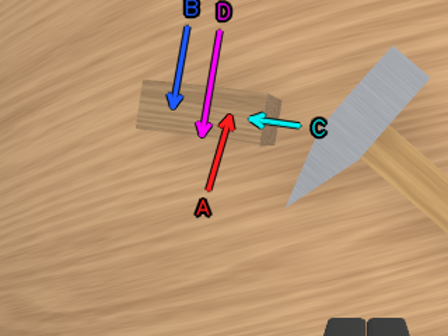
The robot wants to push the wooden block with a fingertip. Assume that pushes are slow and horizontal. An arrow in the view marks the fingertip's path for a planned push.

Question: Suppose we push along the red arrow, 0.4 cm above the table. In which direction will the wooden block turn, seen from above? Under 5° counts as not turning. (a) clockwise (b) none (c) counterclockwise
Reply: c

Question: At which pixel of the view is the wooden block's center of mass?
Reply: (210, 113)
